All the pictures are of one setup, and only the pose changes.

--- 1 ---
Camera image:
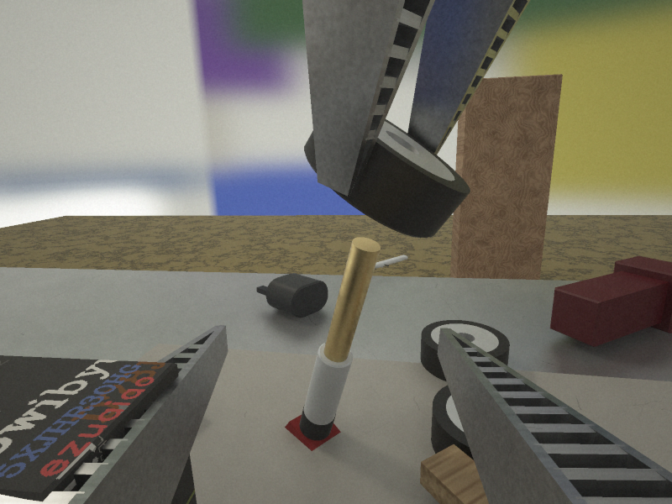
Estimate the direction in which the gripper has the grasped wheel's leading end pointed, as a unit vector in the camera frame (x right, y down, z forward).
[-0.51, 0.73, 0.45]

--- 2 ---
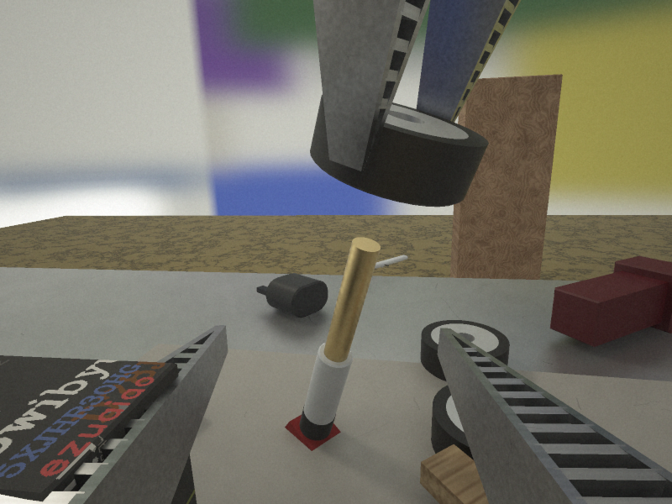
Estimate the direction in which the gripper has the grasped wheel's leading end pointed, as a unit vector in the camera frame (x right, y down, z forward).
[-0.24, 0.84, 0.49]

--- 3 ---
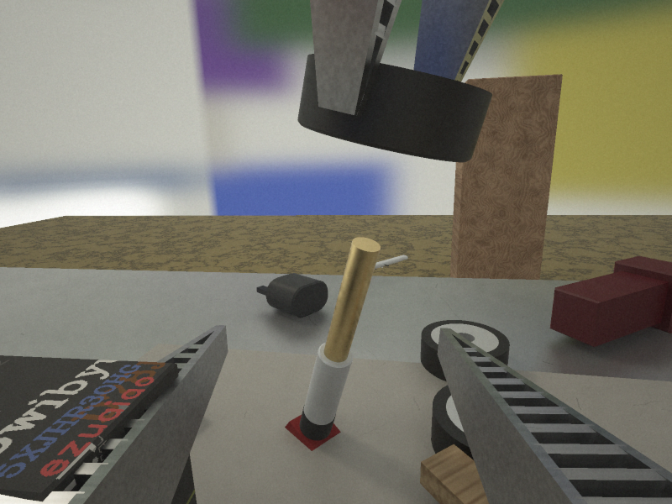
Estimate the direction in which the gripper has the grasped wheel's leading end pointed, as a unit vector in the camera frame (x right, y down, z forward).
[-0.20, 0.91, 0.37]

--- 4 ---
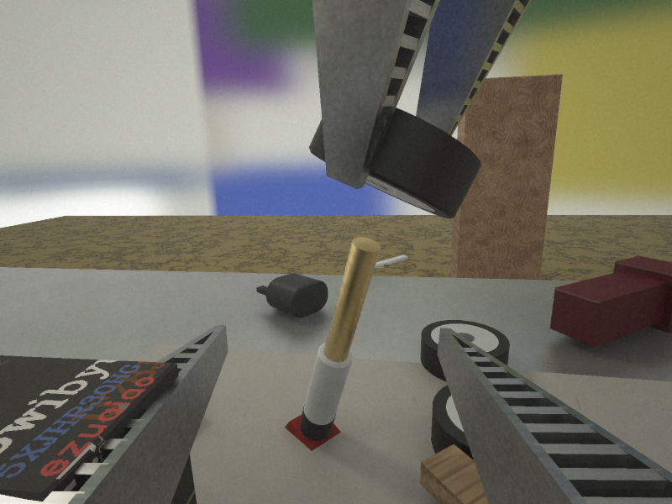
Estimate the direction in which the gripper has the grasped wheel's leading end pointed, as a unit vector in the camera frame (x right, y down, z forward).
[-0.43, 0.89, 0.14]

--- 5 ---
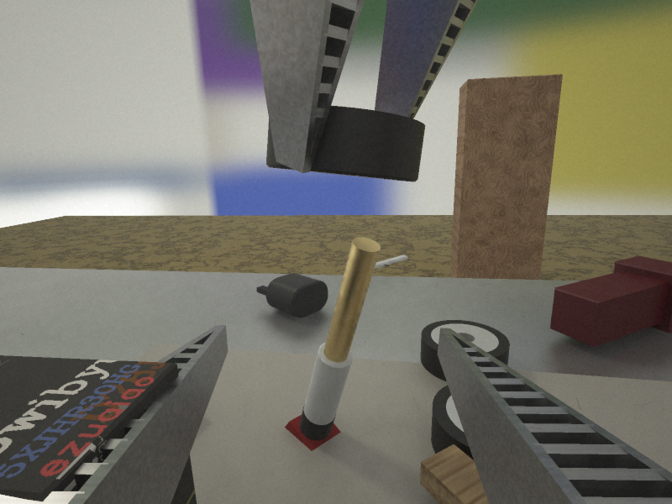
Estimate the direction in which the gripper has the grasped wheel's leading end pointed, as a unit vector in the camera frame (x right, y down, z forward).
[-0.10, 0.98, 0.20]

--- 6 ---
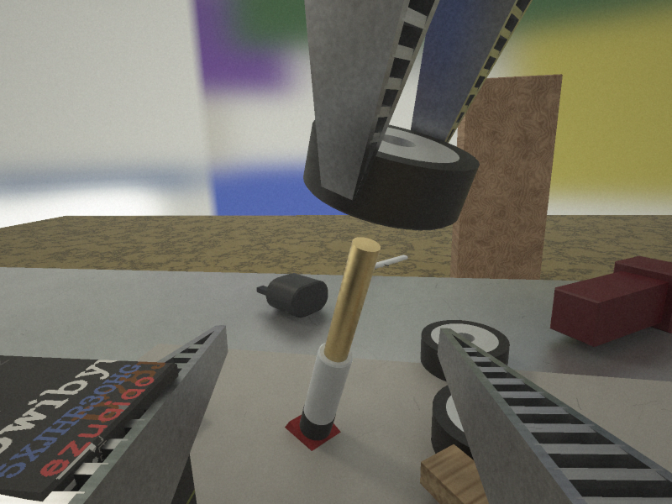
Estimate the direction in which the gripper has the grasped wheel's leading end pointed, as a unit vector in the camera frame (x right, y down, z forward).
[-0.20, 0.85, 0.48]
